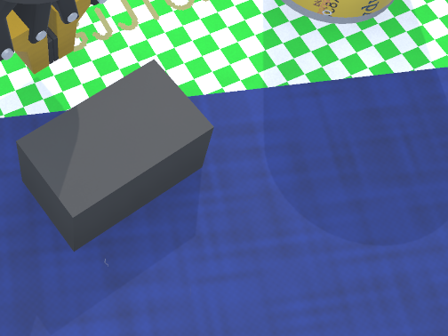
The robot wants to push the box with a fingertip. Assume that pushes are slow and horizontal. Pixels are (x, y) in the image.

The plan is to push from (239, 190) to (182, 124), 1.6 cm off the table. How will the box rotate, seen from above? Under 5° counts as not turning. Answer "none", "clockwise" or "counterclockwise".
counterclockwise
